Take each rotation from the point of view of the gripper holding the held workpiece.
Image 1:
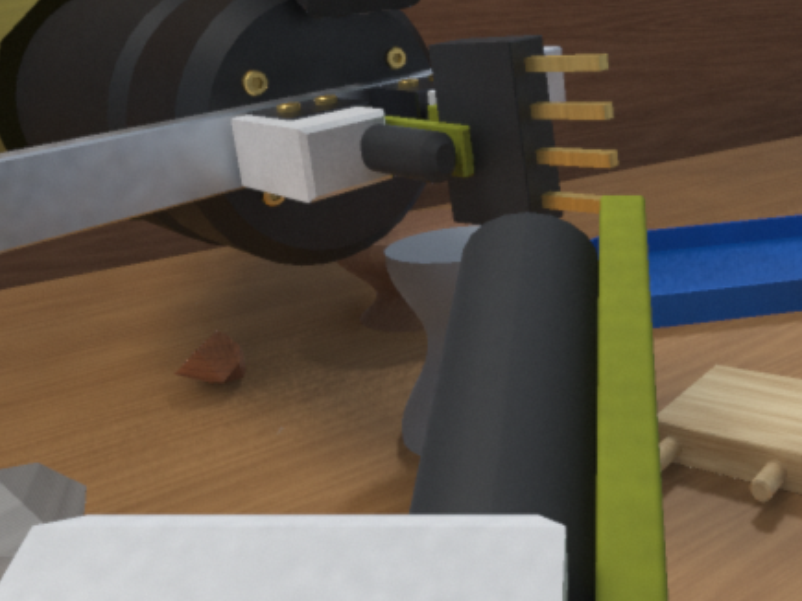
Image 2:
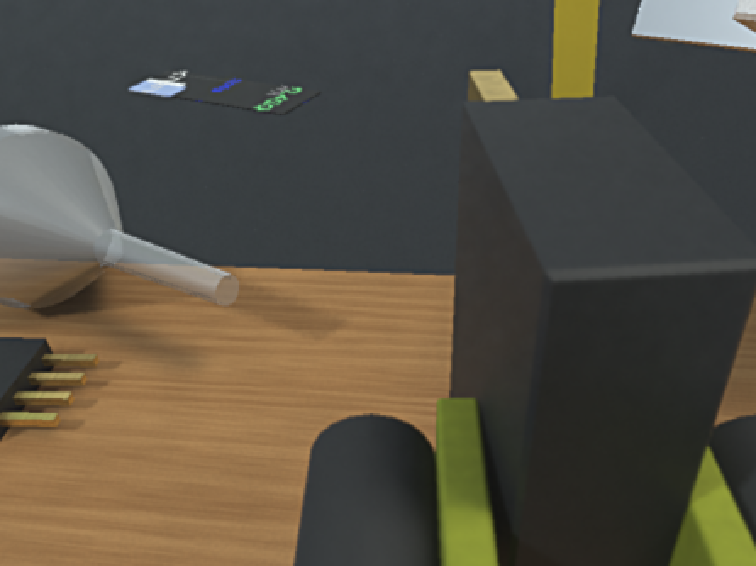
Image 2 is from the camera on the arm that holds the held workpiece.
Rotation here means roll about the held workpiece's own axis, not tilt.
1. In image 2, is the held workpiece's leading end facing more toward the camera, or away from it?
Away
